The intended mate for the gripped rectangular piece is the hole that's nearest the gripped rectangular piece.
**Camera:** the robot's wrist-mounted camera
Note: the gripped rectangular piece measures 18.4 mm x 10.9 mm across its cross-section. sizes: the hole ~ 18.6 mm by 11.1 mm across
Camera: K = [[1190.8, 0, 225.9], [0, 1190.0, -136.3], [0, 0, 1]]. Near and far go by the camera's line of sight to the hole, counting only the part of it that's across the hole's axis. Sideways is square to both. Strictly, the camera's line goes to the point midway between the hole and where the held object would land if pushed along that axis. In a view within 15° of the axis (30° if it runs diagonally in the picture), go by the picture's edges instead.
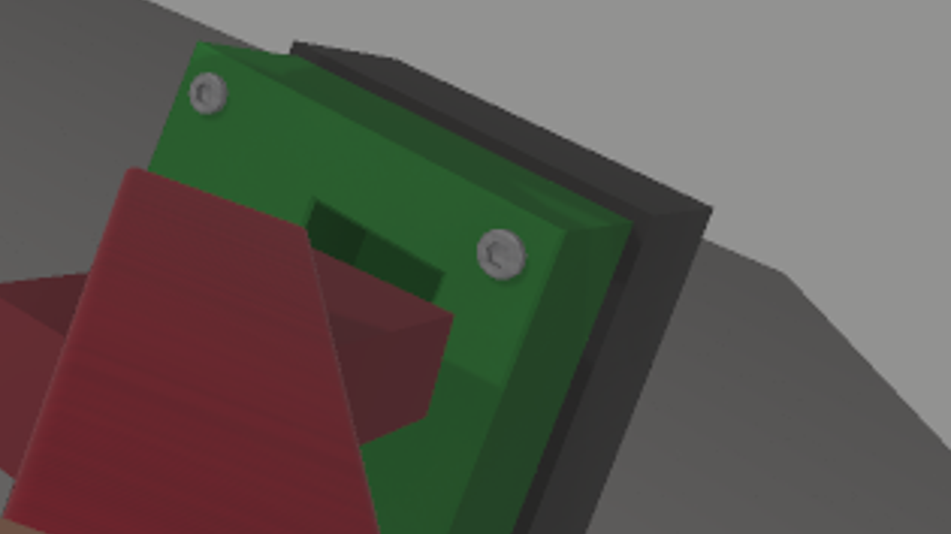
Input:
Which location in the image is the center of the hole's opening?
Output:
(358, 279)

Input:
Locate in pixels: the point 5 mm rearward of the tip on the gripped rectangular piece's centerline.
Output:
(342, 333)

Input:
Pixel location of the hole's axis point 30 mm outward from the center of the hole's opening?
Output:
(224, 301)

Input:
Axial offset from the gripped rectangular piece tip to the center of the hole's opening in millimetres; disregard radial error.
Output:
13.9 mm

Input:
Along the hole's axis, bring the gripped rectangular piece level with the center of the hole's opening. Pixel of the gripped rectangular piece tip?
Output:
(417, 314)

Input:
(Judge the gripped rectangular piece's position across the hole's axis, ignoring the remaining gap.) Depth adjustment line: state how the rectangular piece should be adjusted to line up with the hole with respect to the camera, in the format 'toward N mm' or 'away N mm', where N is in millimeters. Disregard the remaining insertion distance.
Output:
away 6.6 mm

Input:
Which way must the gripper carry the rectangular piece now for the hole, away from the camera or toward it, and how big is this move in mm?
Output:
Away from the camera, 6.6 mm.

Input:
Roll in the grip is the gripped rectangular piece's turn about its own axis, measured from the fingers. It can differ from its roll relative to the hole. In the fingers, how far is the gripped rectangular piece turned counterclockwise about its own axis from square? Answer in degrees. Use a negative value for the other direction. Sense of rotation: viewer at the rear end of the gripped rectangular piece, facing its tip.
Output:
4

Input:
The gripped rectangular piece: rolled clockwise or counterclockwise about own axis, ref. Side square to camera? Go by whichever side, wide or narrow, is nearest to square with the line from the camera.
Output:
Clockwise

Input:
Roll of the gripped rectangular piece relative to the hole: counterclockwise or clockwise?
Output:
Counterclockwise

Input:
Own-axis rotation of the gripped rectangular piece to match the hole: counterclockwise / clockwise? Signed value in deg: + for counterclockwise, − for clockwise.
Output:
-6

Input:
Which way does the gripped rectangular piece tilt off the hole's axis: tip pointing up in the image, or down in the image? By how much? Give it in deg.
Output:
0°
